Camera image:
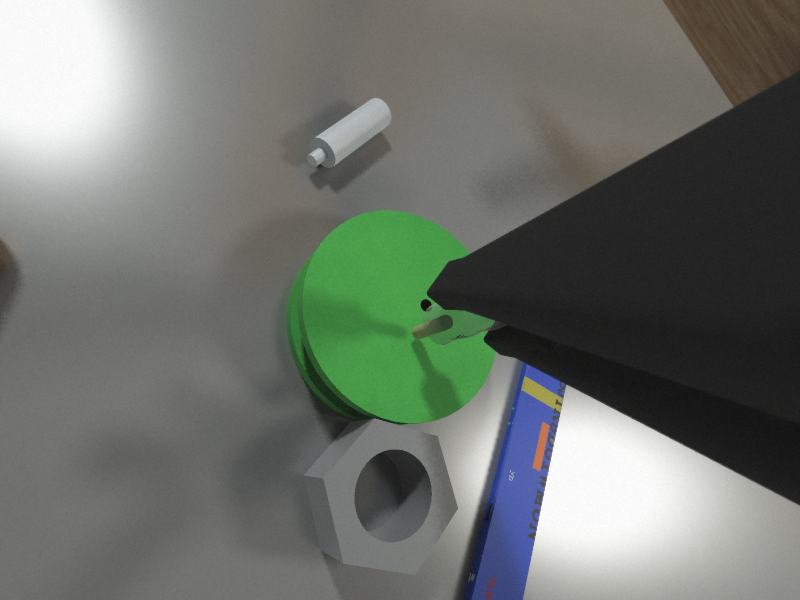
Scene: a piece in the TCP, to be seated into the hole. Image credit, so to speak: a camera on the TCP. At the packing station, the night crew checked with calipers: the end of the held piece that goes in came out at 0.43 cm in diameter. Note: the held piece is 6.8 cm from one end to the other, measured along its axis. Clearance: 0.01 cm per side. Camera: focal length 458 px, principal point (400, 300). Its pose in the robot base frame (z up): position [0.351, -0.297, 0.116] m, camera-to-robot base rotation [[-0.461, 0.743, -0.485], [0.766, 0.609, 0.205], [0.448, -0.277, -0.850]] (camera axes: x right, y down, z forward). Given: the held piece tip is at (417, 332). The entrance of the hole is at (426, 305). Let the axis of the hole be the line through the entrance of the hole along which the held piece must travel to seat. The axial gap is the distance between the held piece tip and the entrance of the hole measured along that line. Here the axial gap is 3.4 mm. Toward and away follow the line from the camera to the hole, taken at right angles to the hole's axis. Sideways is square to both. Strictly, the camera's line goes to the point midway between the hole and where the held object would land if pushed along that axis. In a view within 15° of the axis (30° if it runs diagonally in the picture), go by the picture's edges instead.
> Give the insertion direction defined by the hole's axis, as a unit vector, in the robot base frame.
[0.00, 0.00, -1.00]
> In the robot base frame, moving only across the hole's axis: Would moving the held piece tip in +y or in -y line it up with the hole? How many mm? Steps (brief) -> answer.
Move down in the image ≈ -6.9 mm, along [0.49, 0.87, 0.00]
Move away from the camera ≈ 10.2 mm, along [-0.87, 0.49, 0.00]
y: -6.9 × 0.87 + 10.2 × 0.49 = -1.0 mm
Answer: -y, 1.0 mm
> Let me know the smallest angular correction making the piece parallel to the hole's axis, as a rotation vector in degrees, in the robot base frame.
[1, -2, 0]
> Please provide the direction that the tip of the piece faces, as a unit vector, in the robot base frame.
[-0.04, -0.01, -1.00]
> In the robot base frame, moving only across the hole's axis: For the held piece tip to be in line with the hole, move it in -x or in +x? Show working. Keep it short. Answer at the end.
Move down in the image ≈ -6.9 mm, along [0.49, 0.87, 0.00]
Move away from the camera ≈ 10.2 mm, along [-0.87, 0.49, 0.00]
x: -6.9 × 0.49 + 10.2 × -0.87 = -12.3 mm
Answer: -x
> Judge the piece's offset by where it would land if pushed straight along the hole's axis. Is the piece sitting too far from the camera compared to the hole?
No
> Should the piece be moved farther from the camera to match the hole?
Yes
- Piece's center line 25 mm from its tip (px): (460, 316)
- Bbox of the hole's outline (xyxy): [420, 299, 432, 311]
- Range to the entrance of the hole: 15.7 cm
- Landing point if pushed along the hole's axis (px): (412, 335)
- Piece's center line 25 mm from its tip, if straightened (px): (461, 313)
